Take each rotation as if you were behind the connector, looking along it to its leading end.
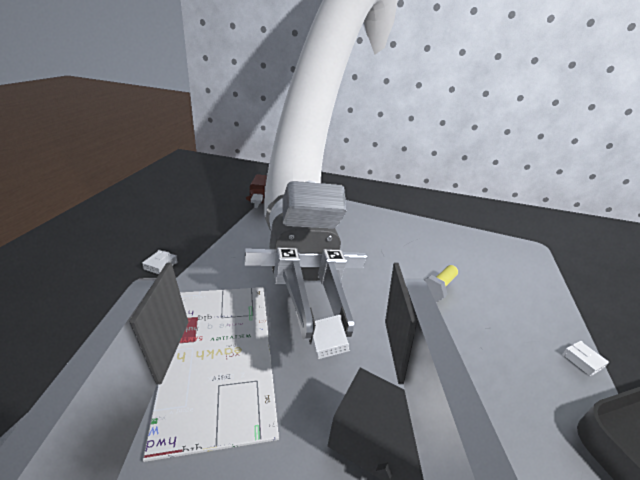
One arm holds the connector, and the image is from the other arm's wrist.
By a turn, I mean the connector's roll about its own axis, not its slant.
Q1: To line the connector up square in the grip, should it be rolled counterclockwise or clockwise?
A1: Counterclockwise
